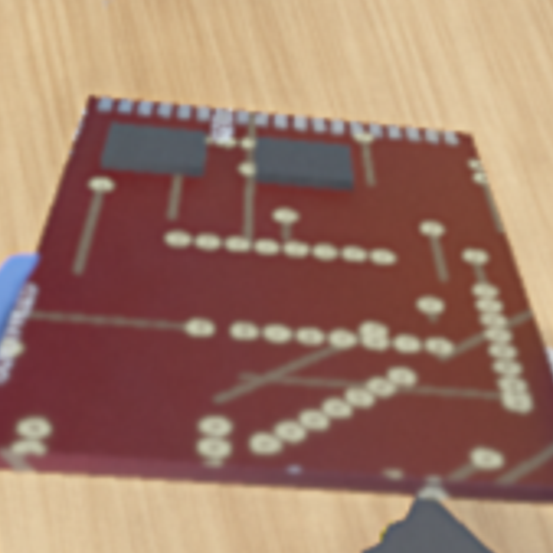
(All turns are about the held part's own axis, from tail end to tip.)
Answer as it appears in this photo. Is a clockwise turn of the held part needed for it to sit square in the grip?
no
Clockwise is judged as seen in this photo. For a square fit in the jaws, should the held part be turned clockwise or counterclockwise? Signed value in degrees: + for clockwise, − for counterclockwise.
-6
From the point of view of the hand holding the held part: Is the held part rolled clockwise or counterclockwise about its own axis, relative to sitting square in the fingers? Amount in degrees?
6° clockwise
